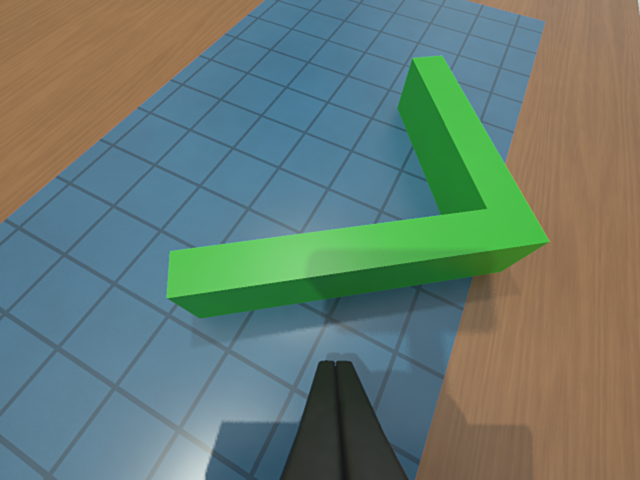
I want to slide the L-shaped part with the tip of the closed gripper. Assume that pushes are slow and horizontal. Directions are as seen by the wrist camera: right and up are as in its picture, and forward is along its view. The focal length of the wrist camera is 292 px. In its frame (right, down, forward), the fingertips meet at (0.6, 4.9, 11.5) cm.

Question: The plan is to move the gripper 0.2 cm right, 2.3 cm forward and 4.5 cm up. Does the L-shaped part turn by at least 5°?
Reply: Yes

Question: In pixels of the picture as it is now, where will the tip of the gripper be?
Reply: (336, 249)
